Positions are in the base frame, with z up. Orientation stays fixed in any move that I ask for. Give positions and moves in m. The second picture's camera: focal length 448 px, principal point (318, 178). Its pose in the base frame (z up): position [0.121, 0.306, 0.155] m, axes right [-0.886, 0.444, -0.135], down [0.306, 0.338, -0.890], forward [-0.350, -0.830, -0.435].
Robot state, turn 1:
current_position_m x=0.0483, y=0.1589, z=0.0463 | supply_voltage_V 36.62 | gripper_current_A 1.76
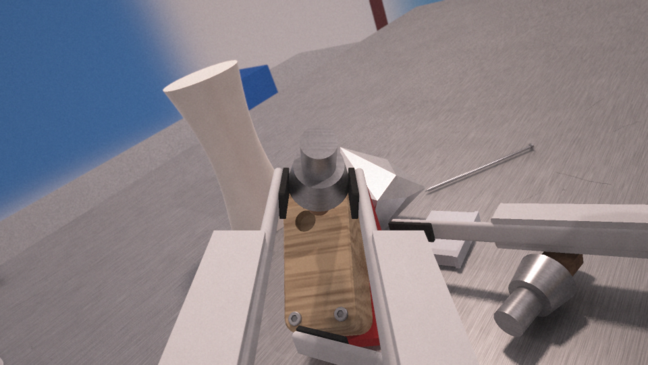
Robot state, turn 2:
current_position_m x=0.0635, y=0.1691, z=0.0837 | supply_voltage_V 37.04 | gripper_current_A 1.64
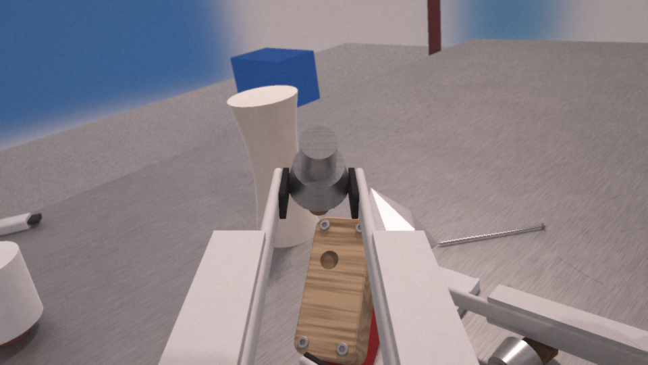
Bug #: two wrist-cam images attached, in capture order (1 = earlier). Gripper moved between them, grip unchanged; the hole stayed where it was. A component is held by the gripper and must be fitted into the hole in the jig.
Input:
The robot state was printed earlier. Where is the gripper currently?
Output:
x=0.0635, y=0.1691, z=0.0837
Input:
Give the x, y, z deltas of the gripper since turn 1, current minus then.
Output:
x=0.0152, y=0.0102, z=0.0374
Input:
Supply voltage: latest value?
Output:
37.04 V
